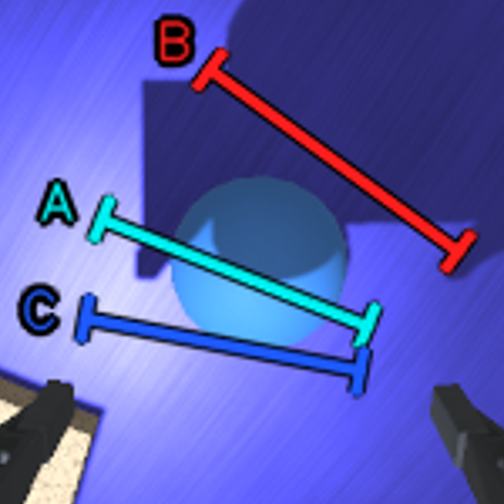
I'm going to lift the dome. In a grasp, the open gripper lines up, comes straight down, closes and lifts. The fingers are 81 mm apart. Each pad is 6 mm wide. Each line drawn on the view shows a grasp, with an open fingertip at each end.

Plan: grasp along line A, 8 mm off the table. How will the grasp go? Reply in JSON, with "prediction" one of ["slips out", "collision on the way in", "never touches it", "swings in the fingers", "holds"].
{"prediction": "holds"}
